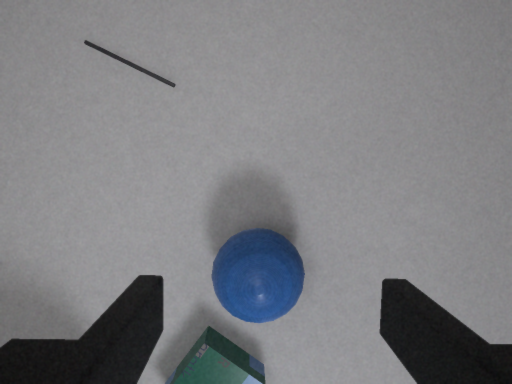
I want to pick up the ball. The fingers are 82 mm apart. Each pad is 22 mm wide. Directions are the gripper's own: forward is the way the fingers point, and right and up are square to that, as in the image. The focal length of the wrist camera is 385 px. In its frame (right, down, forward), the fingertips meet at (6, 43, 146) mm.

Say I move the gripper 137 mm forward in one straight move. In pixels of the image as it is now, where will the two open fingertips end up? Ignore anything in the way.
(204, 233) and (316, 235)

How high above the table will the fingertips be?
48 mm

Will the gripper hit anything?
No.
